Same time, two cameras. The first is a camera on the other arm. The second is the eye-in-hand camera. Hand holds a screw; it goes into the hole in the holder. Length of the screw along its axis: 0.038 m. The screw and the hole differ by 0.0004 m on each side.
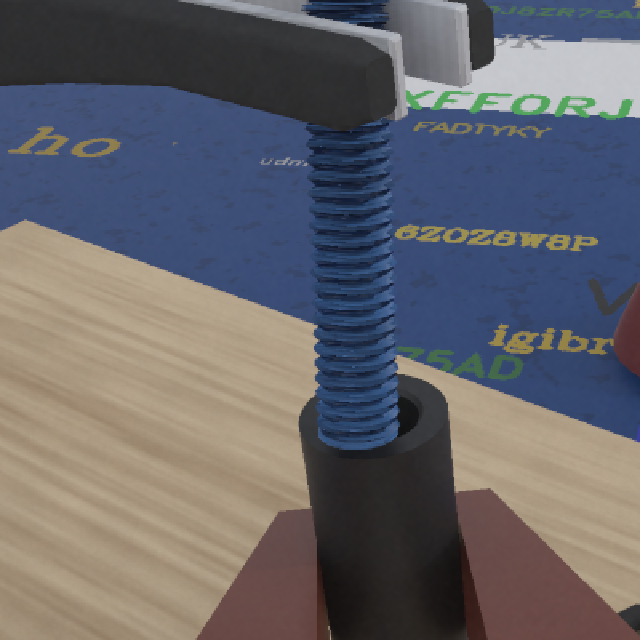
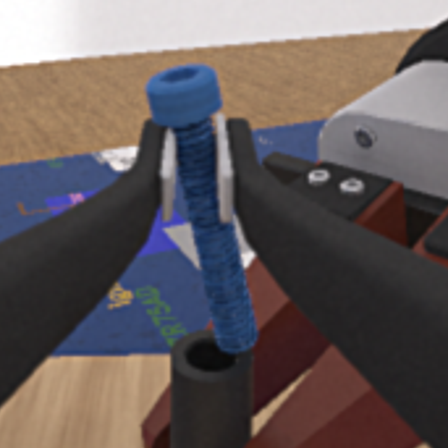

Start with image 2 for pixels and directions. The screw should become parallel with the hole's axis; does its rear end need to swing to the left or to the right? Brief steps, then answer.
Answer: Tip at (237, 338)
30 mm back along its center line: (192, 135)
If it were straight, that would be at (238, 123)
The difference has a component of 45.6 px to the left
At about 7.64 px/mm, that's 45.6 / 7.64 = 6.0 mm
Its rear end leans asin(6.0 / 30) = 12° that way, so its tip points to the right
=> Right
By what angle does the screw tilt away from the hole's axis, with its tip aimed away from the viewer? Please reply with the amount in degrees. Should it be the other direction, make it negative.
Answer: 5
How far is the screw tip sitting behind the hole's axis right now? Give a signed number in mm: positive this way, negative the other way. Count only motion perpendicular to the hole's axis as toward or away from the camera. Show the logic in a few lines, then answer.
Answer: Image 2: tip at (237, 338), hole at (211, 354)
Image 1: tip at (358, 434), hole at (373, 414)
Let g be the gap along the axis, d the offset away from image 2's camera, and s the offset to the right in image 2
s ≈ 3.5 mm
In image 2 it looks 2.0 mm out along the axis: 0.83 g + 0.55 d - 0.01 s = 2.0
In image 1 it looks -1.3 mm out along the axis: 0.83 g - 0.42 d - 0.38 s = -1.3
Solving: g = 1.1 mm, d = 2.1 mm
=> 2.1
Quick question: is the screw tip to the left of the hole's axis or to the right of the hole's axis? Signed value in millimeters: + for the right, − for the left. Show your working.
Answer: Tip at (237, 338), hole at (211, 354)
Gap along the axis ≈ 1.0 mm
Pushed straight in, it lands at (237, 345)
Its miss has a component of 26.0 px to the right
Scale that way ≈ 7.39 px/mm
Offset = 26.0 / 7.39 = 3.5 mm
=> 3.5
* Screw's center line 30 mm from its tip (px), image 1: (345, 10)
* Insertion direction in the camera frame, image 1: [0.05, 0.87, 0.49]
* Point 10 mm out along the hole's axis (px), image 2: (211, 282)
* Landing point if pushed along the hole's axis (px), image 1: (360, 446)
